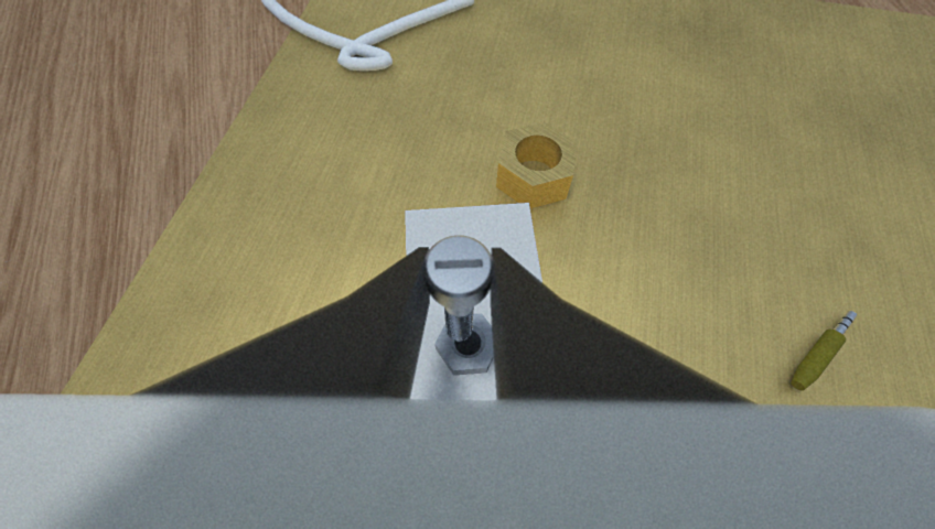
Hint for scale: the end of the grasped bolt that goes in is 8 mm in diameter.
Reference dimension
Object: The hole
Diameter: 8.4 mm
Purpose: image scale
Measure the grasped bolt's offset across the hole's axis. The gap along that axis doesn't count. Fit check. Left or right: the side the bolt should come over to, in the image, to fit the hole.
Right

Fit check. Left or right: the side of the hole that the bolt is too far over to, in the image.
Left

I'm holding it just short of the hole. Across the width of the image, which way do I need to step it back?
To the right.

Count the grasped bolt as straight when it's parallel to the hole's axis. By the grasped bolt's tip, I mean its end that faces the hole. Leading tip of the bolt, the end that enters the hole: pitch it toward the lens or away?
Toward the lens

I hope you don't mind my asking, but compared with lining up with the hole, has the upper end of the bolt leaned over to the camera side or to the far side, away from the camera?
Camera side

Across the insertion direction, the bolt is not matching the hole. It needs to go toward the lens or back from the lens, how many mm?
Toward the lens, 1.5 mm.
